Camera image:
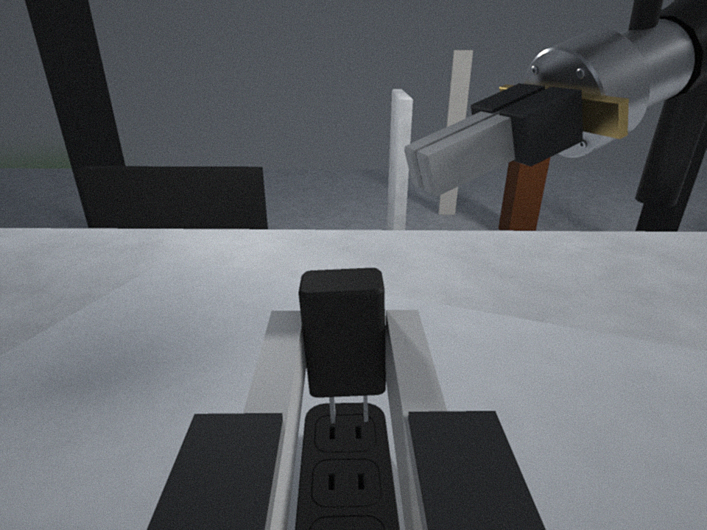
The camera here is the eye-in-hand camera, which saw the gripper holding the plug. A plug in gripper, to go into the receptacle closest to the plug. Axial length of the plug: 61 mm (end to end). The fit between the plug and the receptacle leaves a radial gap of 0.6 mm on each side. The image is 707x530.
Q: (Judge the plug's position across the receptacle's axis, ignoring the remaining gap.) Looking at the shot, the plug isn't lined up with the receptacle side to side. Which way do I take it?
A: Left
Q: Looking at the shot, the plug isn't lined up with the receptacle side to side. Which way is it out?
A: Right
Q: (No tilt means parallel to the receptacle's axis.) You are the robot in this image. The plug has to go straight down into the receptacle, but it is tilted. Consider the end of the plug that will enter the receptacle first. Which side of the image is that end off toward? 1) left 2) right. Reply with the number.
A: 2
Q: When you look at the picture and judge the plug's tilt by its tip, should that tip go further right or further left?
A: The tip should go further left.
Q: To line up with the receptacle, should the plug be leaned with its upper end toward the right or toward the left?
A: Its upper end should be leaned toward the right.
